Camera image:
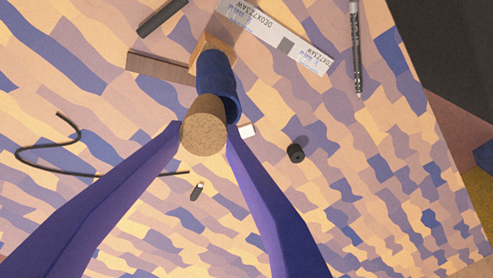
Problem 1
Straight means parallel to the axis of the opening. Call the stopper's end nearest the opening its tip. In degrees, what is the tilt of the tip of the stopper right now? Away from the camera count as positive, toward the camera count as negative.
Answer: +7°
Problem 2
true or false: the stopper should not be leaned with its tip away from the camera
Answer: true
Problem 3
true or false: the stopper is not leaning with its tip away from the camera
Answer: false
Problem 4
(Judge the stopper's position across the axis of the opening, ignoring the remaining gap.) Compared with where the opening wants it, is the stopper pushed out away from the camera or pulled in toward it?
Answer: Pulled in
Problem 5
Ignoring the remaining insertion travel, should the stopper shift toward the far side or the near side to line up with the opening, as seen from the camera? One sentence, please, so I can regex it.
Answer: It should shift toward the far side.
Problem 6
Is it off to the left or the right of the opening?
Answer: left
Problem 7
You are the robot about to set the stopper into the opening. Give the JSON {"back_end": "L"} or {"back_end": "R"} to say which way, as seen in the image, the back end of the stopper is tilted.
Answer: {"back_end": "L"}
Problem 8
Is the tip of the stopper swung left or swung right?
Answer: It's swung right.
